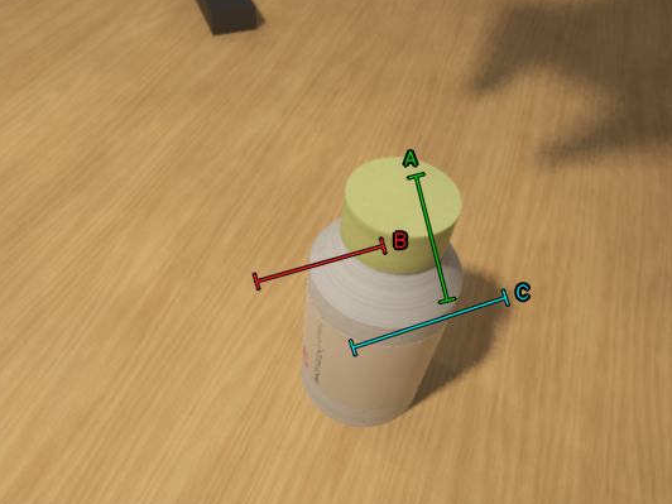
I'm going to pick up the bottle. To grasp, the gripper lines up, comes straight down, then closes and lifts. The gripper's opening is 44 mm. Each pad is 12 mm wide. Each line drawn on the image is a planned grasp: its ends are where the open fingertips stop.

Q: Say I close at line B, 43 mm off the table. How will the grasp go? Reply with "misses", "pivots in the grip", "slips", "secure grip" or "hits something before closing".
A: hits something before closing
